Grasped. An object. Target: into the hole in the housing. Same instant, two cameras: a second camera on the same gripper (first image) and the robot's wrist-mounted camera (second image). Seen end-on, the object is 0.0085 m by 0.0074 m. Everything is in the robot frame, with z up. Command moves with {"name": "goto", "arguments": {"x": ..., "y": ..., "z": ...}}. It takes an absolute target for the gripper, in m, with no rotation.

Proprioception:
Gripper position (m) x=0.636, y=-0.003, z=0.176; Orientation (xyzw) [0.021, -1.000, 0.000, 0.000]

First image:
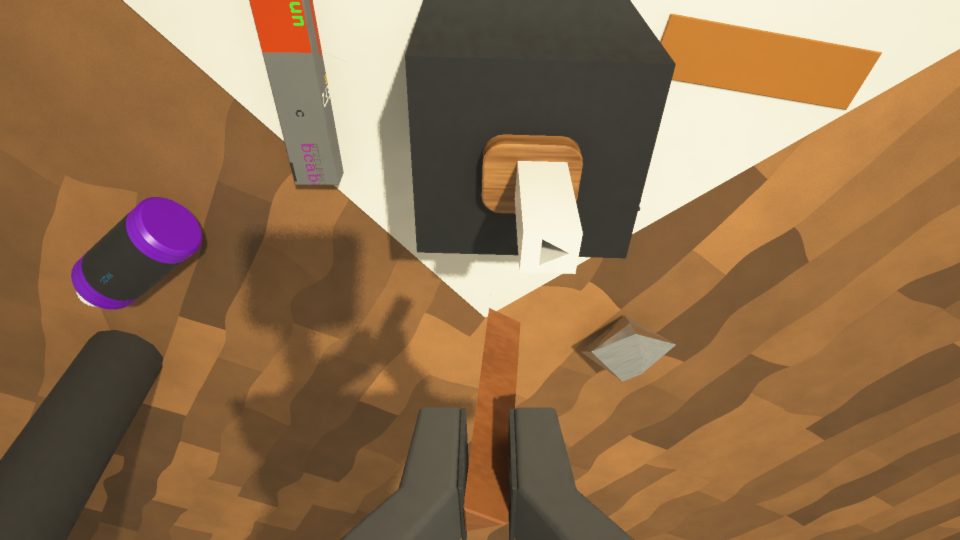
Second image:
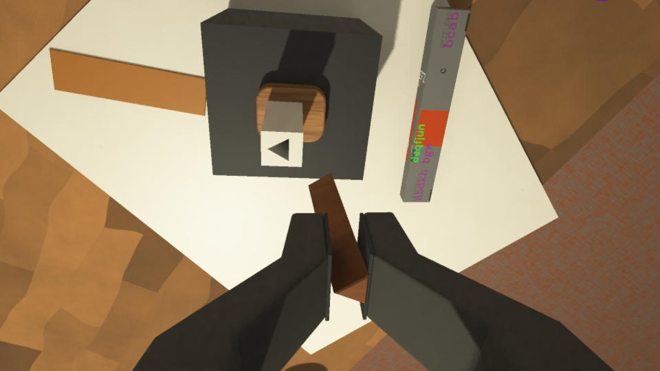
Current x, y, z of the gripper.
x=0.636, y=-0.003, z=0.176

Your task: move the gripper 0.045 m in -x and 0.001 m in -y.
{"name": "goto", "arguments": {"x": 0.591, "y": -0.004, "z": 0.176}}

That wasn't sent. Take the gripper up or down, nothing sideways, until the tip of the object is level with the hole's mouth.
{"name": "goto", "arguments": {"x": 0.636, "y": -0.003, "z": 0.150}}
